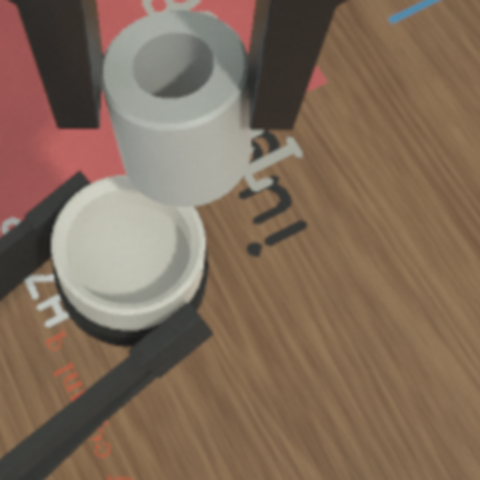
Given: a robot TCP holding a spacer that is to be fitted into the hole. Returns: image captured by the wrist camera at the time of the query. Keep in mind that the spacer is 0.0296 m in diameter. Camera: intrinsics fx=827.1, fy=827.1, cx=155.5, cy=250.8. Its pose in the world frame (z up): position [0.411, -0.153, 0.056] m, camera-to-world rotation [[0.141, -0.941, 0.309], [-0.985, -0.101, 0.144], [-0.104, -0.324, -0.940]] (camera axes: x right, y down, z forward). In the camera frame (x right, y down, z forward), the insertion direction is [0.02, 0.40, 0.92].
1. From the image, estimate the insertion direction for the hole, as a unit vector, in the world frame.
[-0.09, 0.08, -0.99]
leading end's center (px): (186, 150)
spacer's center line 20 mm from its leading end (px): (178, 98)
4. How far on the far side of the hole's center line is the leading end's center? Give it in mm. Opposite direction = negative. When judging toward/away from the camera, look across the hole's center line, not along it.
14
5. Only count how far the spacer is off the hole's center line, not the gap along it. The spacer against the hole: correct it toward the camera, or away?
toward the camera
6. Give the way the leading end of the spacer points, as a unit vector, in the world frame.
[-0.12, -0.03, -0.99]
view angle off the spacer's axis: 33°
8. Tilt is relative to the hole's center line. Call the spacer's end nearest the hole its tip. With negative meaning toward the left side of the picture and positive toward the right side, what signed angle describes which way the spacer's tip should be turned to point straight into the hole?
-6°
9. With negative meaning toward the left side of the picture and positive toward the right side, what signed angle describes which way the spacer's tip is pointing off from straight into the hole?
+6°
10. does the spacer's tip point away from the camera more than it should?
no
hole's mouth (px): (128, 241)
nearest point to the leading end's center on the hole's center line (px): (124, 206)
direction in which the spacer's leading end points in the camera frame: [0.12, 0.44, 0.89]
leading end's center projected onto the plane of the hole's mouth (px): (184, 188)
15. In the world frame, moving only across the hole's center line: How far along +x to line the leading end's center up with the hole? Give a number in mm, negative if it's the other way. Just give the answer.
-16
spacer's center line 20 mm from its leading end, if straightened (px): (187, 101)
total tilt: 6°
